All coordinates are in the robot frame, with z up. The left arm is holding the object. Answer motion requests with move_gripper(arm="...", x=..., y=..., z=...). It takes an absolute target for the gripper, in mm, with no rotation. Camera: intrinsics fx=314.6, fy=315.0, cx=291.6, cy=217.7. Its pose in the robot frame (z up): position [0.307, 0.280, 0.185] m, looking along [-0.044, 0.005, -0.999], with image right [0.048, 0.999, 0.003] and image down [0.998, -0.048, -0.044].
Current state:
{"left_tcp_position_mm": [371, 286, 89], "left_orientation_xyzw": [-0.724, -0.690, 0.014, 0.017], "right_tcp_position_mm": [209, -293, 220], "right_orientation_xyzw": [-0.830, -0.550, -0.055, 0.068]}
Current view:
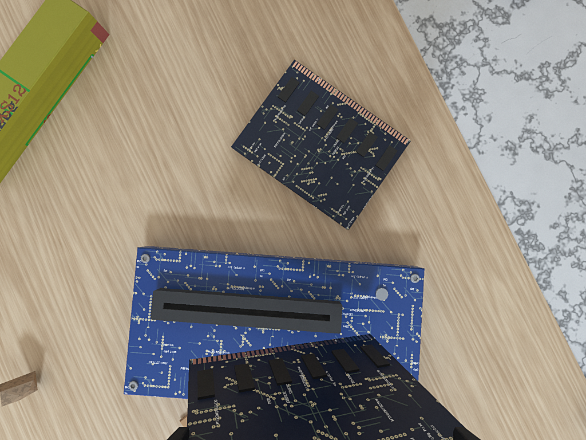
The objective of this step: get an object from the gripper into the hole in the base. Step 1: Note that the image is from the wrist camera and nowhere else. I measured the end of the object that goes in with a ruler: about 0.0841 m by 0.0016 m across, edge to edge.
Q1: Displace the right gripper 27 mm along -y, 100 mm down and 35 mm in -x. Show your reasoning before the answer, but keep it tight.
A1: Now at [209, -293, 220]
Move by [-35, -27, -100]
x: 209 - 35 = 174
y: -293 - 27 = -320
z: 220 - 100 = 120
=> move_gripper(arm="right", x=174, y=-320, z=120)
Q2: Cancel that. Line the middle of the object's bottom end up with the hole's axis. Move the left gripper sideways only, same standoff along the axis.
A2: move_gripper(arm="left", x=359, y=266, z=89)
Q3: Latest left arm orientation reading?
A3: [-0.724, -0.690, 0.014, 0.017]
